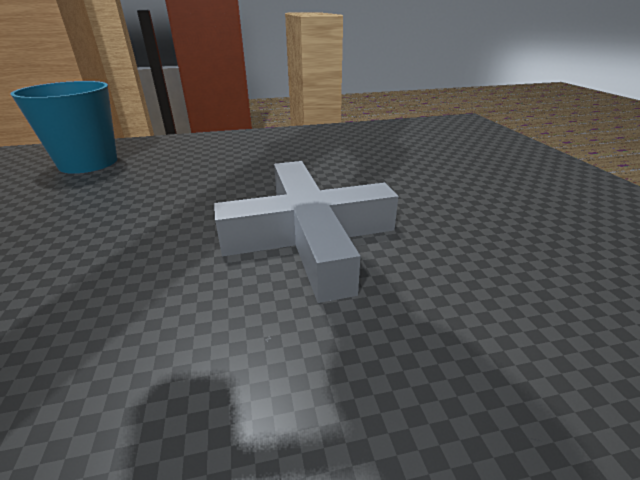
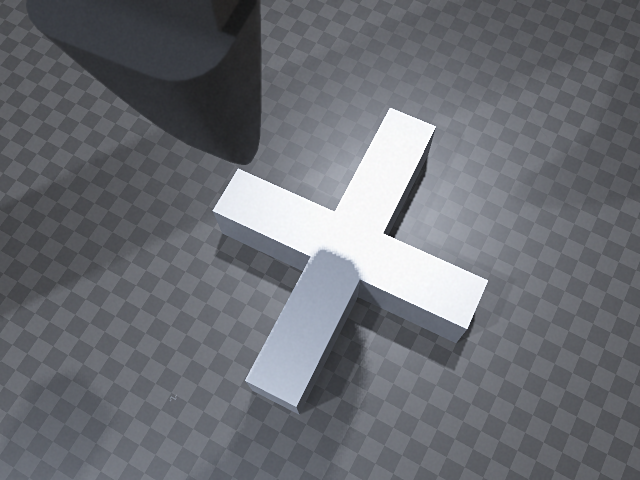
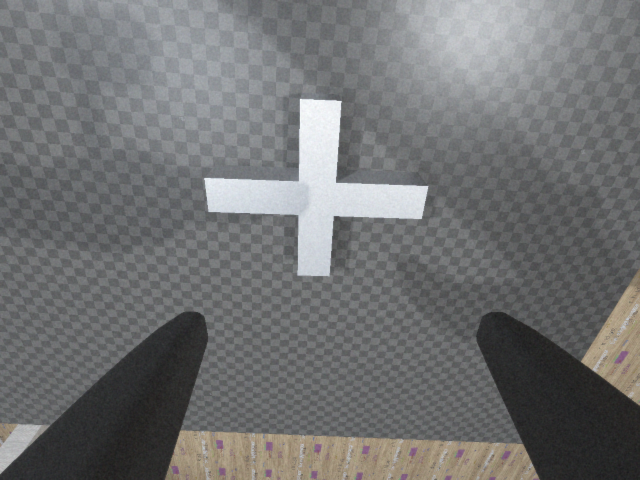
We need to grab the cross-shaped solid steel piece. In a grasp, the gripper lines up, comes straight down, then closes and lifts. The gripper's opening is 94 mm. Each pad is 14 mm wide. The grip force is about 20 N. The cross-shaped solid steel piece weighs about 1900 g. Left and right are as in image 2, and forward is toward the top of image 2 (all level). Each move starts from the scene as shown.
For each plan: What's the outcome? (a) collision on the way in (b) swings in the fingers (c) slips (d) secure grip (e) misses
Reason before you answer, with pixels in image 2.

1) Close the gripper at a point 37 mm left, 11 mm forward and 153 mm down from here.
Open fingertips: (204, 272) and (286, 121)
Their height above the table: 35 mm
Way in: clear.
Between the pads: nothing. They close 4 mm short of it.
Answer: e

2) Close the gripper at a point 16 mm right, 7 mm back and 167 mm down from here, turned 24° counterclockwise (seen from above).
Open fingertips: (351, 324) and (350, 156)
Their height above the table: 21 mm
Way in: a finger hits the cross-shaped solid steel piece at (337, 323).
Answer: a
